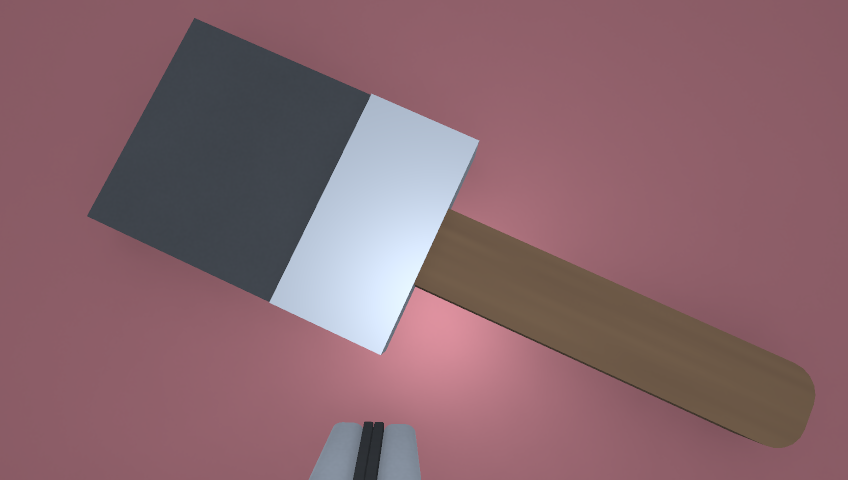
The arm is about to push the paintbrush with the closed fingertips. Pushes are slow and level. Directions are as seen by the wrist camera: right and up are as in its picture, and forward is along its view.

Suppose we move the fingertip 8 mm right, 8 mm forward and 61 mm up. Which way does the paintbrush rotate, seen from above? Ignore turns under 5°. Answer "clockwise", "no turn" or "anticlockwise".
no turn
